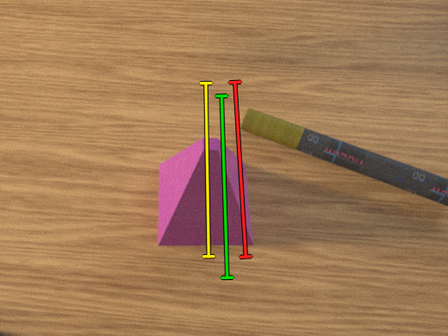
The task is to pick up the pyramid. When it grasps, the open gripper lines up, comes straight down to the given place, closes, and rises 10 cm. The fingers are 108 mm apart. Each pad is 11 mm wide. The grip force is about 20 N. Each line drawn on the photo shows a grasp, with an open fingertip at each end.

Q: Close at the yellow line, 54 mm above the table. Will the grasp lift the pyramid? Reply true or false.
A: true
